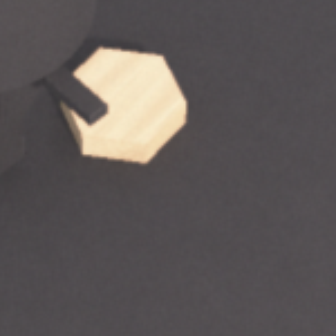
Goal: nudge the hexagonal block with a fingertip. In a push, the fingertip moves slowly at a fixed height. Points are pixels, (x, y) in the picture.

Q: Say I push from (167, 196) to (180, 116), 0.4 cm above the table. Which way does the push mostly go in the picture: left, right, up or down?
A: up

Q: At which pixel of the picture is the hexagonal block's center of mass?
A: (122, 104)

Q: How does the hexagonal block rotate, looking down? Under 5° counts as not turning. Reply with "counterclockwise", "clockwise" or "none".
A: counterclockwise
